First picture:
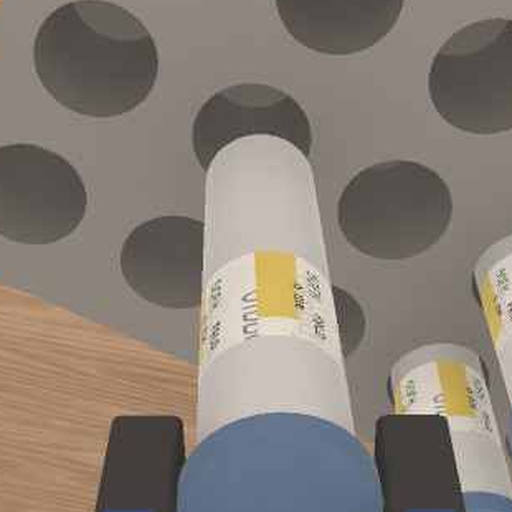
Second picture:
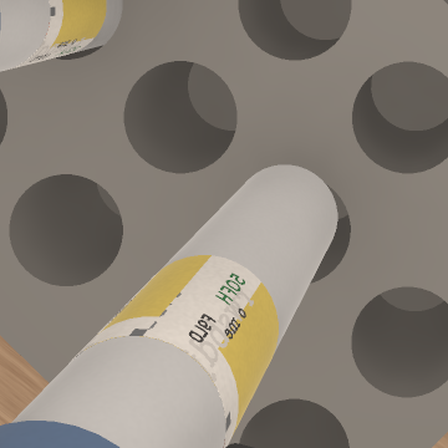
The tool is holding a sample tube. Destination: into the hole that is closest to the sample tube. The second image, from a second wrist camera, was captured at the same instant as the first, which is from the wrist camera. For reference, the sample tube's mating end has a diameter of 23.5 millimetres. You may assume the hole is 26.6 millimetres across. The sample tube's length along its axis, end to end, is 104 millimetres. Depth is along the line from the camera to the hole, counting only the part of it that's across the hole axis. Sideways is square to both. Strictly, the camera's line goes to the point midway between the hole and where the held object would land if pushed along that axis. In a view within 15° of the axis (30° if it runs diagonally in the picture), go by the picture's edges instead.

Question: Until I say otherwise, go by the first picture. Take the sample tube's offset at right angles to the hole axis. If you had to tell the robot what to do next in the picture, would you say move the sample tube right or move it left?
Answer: I'd say move it left.

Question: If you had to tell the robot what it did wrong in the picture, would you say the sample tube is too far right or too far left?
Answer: I'd say it's too far right.

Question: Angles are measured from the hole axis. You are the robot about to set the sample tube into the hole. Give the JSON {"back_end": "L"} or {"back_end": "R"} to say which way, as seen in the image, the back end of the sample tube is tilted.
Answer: {"back_end": "R"}

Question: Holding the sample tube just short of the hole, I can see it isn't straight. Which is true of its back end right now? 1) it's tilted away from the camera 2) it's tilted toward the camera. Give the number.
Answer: 2

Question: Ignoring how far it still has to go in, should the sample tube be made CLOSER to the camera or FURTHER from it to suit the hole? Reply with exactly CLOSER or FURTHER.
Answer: CLOSER

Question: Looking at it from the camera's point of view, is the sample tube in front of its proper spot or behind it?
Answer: behind
